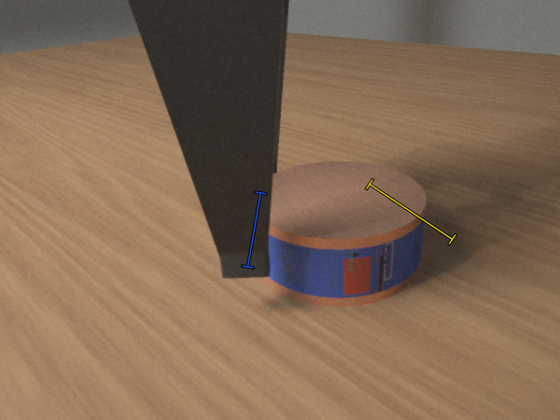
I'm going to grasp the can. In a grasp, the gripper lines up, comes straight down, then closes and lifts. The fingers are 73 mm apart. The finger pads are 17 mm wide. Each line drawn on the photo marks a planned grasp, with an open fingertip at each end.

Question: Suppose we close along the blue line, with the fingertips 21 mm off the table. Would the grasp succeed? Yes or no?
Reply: No
